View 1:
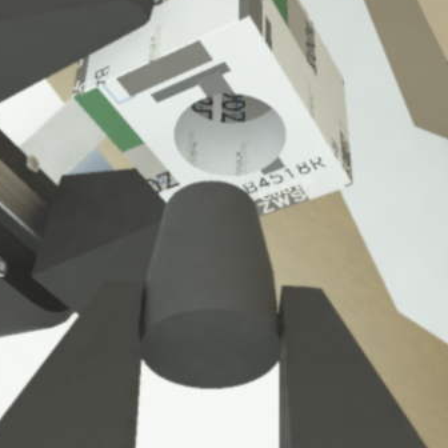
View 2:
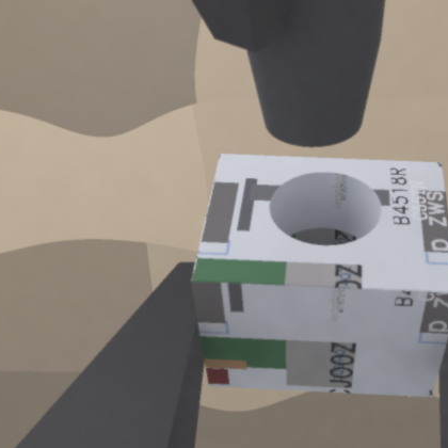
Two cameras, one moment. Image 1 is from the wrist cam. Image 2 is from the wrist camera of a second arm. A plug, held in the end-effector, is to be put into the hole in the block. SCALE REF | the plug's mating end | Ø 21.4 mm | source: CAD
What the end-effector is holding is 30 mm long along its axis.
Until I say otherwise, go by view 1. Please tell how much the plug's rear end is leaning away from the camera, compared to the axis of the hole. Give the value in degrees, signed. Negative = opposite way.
-3
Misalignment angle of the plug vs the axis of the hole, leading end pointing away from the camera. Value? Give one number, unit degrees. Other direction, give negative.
+3
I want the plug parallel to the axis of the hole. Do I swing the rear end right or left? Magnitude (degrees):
left, 2°
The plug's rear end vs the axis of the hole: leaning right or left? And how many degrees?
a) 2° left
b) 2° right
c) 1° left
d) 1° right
b
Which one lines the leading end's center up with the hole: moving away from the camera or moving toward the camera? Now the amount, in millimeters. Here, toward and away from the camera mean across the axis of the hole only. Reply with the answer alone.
away, 1.2 mm
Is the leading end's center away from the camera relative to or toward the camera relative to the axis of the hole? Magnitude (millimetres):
toward, 1.2 mm
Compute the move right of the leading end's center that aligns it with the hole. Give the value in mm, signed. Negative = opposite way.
+3.1
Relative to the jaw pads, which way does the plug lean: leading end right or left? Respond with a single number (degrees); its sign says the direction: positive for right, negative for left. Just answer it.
-2
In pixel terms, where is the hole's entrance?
[229, 137]
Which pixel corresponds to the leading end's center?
[210, 213]
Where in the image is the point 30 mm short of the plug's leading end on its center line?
[210, 351]
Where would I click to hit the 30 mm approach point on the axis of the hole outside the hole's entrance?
[227, 258]
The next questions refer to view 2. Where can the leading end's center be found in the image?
[313, 120]
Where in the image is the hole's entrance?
[325, 206]
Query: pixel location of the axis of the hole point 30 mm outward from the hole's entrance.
[331, 65]
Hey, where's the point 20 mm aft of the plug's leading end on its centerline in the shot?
[312, 2]
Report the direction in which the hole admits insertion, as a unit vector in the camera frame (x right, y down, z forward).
[-0.01, 0.68, 0.74]
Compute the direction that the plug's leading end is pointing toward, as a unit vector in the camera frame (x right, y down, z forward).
[0.01, 0.71, 0.70]
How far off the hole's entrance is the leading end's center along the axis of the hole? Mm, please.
20.9 mm
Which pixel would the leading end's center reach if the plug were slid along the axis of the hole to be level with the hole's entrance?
[311, 213]
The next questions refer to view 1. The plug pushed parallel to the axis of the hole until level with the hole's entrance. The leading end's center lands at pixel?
[213, 131]
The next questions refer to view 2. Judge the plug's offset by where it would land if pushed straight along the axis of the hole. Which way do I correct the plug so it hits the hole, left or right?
right
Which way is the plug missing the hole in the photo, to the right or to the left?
It's missing it to the left.
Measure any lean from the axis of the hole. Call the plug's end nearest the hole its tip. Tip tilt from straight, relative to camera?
3° toward the camera.
